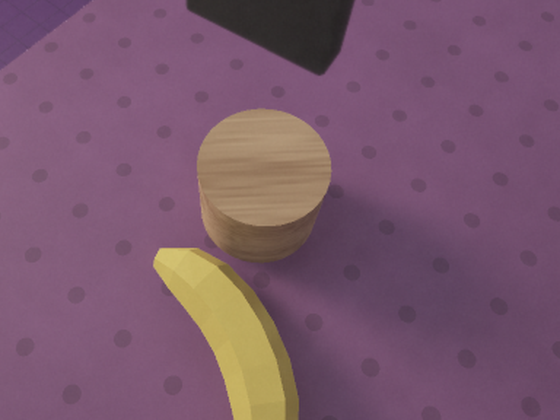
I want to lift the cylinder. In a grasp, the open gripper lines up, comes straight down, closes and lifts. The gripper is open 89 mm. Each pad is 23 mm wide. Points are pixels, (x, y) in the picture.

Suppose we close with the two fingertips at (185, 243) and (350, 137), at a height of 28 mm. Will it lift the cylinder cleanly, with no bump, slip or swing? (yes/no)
yes
